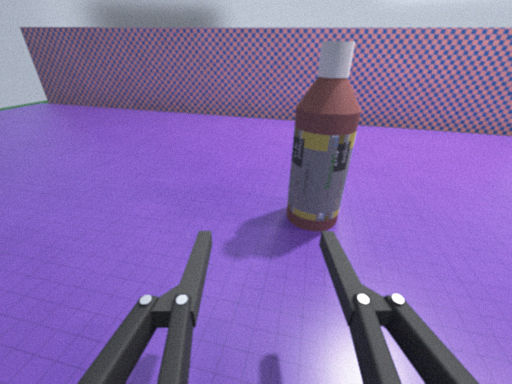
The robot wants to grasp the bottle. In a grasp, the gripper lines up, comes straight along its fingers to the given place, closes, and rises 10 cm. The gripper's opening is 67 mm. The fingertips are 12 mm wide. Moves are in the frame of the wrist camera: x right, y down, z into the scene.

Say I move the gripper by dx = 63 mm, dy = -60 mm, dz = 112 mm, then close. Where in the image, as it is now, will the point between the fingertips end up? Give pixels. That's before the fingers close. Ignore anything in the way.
(320, 162)

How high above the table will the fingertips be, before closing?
74 mm

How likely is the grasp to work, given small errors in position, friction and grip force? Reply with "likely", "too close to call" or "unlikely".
likely
